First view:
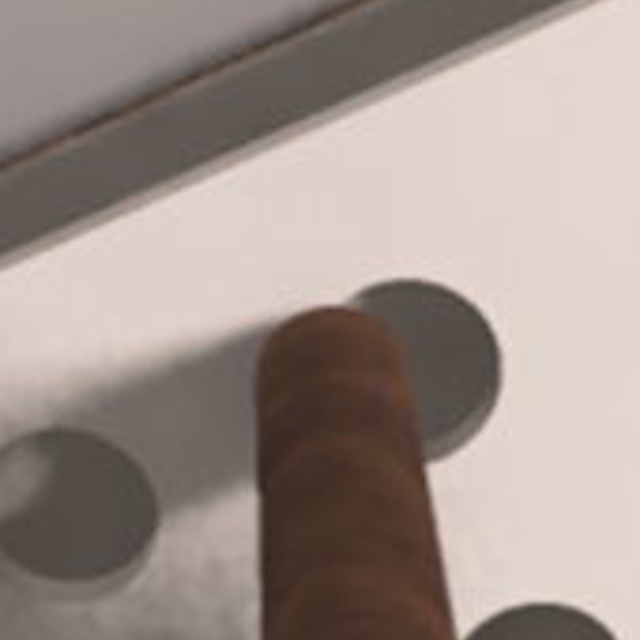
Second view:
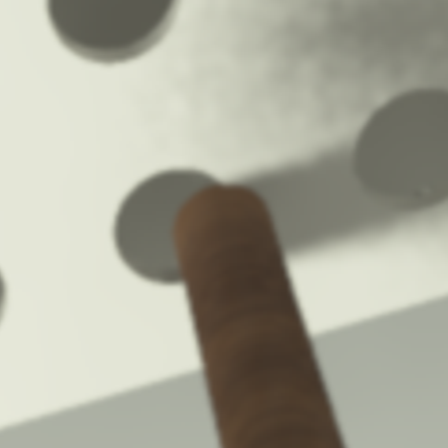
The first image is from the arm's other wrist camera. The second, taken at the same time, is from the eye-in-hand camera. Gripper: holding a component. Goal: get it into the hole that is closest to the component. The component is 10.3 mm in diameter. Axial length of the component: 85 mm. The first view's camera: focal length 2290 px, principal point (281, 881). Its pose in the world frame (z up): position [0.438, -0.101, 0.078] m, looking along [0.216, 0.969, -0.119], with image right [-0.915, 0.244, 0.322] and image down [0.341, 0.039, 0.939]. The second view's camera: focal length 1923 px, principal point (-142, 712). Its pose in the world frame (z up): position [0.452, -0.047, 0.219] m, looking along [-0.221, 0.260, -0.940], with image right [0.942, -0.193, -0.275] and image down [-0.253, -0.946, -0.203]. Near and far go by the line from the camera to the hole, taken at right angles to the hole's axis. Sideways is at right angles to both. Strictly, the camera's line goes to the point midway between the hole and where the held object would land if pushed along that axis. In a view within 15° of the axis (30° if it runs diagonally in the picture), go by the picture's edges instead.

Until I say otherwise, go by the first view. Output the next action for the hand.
Move the component 5 mm to the right. Then guide it straight in.
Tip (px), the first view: (331, 380)
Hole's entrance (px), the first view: (404, 375)
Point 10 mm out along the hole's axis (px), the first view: (411, 431)
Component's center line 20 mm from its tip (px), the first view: (344, 500)
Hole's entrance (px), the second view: (175, 227)
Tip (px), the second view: (222, 229)
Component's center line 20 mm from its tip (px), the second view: (246, 318)
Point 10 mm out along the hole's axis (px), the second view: (187, 270)
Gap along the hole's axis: 0 mm
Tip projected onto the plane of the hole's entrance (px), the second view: (221, 228)
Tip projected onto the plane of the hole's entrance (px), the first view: (331, 379)
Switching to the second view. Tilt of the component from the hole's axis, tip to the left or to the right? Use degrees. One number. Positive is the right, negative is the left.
+0.8
